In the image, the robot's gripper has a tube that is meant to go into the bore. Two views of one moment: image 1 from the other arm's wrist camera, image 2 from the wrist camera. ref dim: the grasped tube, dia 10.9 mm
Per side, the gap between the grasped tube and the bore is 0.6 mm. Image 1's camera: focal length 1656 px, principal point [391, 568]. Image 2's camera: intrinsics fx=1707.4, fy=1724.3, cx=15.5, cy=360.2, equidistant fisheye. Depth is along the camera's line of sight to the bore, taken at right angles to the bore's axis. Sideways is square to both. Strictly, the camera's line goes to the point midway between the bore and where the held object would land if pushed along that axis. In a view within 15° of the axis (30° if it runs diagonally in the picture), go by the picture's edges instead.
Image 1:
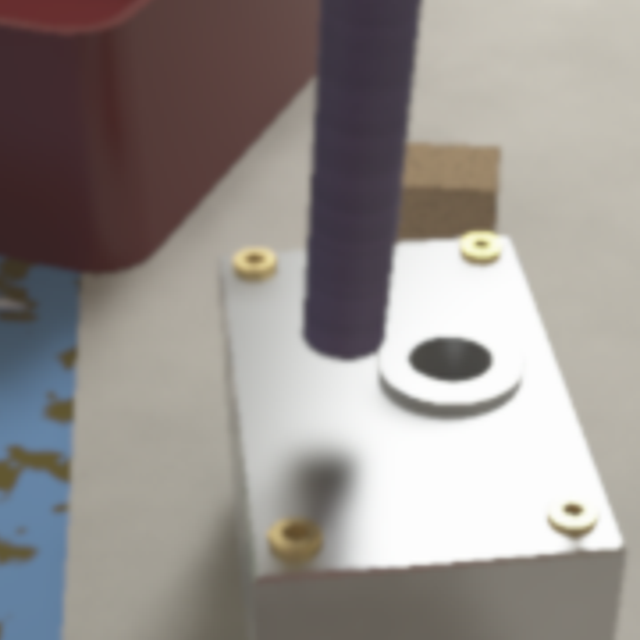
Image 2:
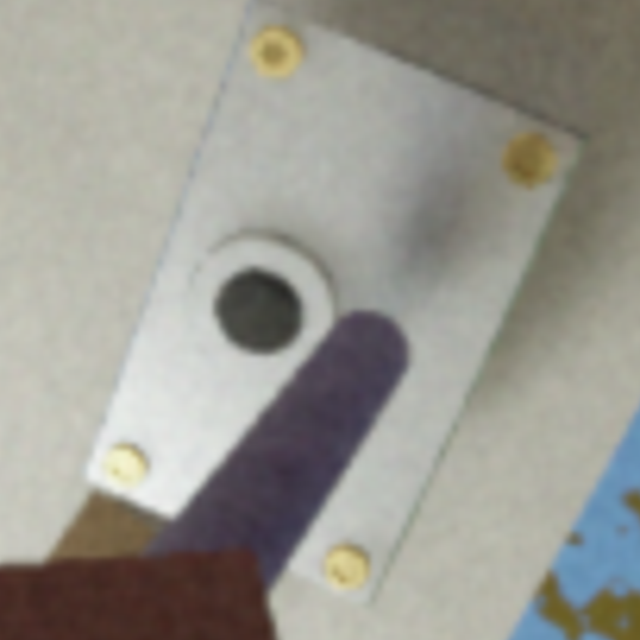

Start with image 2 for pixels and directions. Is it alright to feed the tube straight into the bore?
Not yet. Tilt the tube's back end 4° to the right and 6° further from the camera, pivoting on its tip. Move the tube 1.4 cm to the left and 0.6 cm further from the camera. Then push it straight in.
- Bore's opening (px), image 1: [451, 358]
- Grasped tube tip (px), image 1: [344, 334]
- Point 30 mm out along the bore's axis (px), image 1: [459, 152]
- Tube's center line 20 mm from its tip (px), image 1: [354, 202]
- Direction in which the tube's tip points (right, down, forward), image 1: [-0.08, 0.68, 0.73]
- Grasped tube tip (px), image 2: [367, 353]
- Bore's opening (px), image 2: [259, 312]
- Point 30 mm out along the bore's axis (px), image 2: [197, 409]
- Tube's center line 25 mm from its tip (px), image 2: [323, 414]
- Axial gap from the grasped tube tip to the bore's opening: 0.8 cm
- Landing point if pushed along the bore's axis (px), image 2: [378, 328]
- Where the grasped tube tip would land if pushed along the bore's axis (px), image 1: [344, 386]
